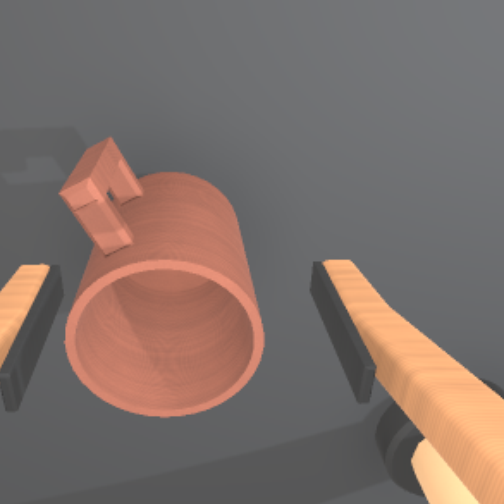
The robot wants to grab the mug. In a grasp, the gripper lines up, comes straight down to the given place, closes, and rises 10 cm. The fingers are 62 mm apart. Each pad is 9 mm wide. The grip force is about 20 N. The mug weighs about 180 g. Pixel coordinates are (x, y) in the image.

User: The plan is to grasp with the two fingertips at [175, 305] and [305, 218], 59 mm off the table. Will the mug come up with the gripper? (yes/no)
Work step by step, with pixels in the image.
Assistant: Way in: clear.
The fingers overlap it by 24 mm from their tips.
Width at the pads: 3 mm
Once gripped, the pads press on it head-on.
Weight: about 180 g
Center of mass: [162, 262], 33 mm horizontally from the middle of where it's gripped
The pads can hold that.
Answer: yes
